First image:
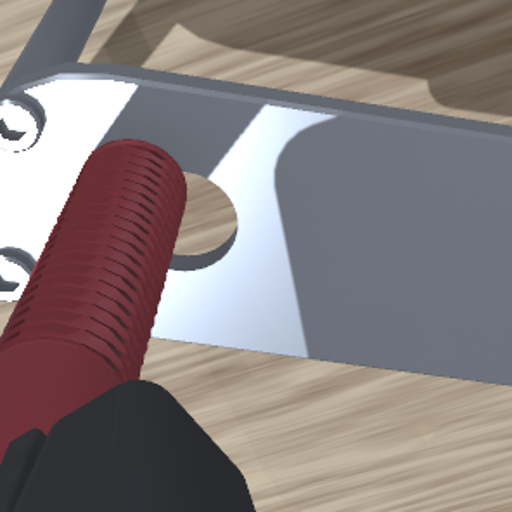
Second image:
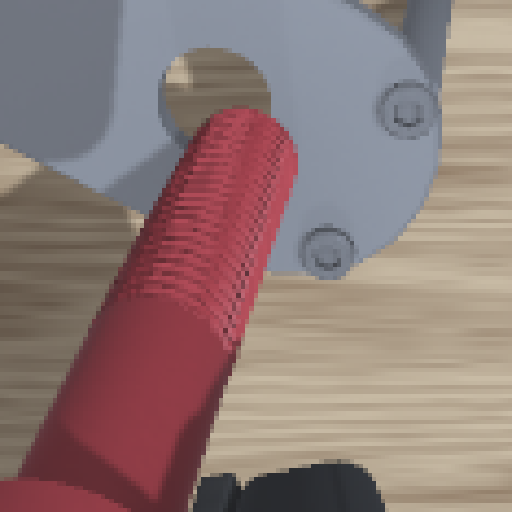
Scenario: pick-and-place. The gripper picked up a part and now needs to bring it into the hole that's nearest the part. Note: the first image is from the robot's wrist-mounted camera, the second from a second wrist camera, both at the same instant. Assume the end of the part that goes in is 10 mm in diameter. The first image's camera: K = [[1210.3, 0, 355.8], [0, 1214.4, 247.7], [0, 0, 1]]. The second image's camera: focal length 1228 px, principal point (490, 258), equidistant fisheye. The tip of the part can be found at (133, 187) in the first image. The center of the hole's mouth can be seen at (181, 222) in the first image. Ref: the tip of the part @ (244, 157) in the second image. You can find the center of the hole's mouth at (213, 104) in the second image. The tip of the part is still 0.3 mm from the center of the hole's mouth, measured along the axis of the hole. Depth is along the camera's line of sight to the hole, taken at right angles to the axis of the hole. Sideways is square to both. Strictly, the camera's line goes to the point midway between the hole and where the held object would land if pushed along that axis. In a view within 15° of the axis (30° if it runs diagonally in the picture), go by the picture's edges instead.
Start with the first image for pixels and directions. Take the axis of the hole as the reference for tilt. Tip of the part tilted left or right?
Right

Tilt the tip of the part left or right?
Left

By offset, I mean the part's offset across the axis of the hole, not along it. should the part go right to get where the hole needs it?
yes

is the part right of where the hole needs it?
no

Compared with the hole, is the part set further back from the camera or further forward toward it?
Further forward

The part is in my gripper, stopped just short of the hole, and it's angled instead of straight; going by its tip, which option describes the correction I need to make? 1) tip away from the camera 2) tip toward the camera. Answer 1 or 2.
2

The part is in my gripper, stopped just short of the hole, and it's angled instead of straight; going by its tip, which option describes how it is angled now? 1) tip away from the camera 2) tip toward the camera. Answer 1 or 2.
1
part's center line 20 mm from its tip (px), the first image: (90, 302)
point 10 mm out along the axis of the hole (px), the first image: (168, 280)
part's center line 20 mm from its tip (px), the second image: (196, 266)
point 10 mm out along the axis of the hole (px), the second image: (187, 145)
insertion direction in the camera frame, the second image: [0.00, -0.44, 0.90]
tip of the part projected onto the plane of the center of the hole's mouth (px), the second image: (244, 155)
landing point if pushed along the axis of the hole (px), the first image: (134, 185)

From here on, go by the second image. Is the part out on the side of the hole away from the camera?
Yes

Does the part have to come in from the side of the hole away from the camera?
Yes
